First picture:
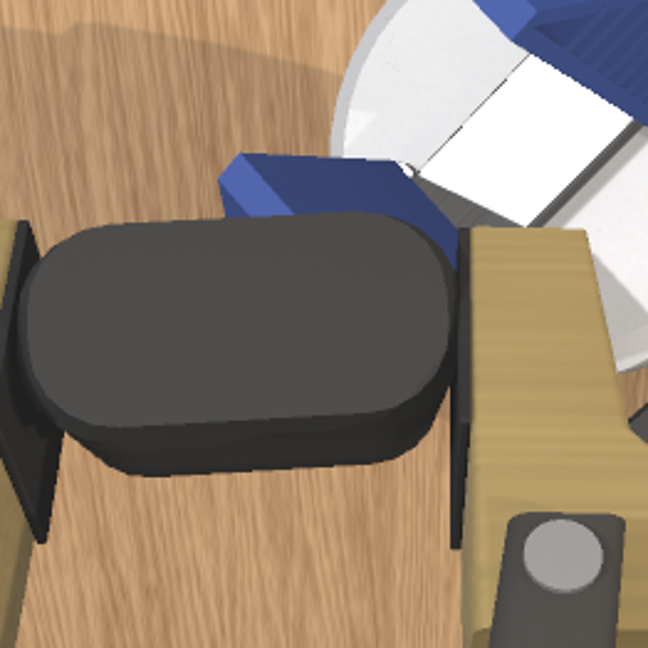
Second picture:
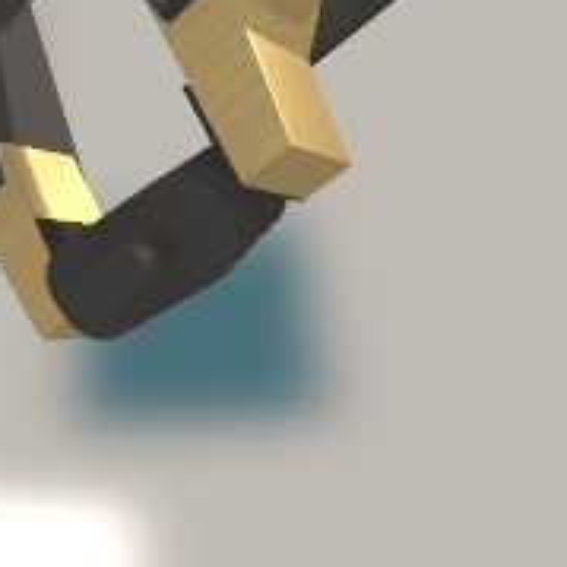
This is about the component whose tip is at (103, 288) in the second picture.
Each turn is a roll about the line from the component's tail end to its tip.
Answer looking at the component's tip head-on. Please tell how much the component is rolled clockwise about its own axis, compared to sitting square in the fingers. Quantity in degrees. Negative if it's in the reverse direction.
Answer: 5
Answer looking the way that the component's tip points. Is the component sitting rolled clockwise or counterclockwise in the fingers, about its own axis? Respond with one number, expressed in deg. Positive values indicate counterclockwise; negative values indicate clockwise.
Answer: 5
